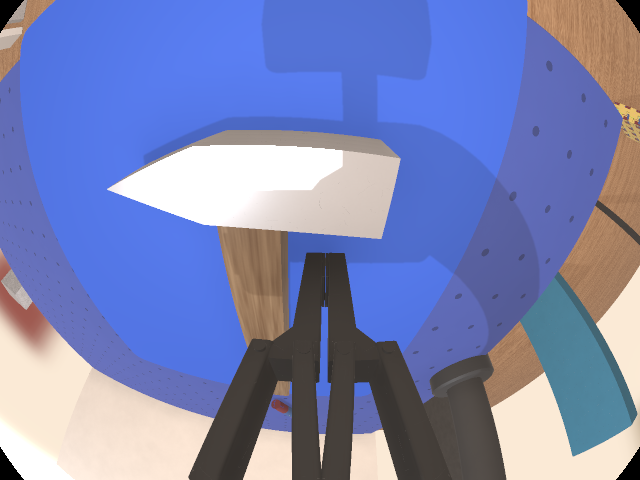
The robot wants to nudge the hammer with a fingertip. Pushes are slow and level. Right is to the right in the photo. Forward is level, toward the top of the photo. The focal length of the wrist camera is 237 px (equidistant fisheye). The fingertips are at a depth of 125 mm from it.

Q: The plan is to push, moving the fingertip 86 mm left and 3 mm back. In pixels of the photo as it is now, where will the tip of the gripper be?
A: (184, 267)

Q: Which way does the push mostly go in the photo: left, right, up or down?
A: left

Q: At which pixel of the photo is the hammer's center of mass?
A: (259, 203)

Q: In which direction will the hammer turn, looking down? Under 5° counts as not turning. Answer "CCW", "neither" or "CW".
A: CW

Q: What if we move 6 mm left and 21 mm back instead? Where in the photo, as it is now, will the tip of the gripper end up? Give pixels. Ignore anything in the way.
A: (315, 295)

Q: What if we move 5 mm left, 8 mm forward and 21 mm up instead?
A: (313, 287)

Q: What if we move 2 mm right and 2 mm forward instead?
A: (329, 266)
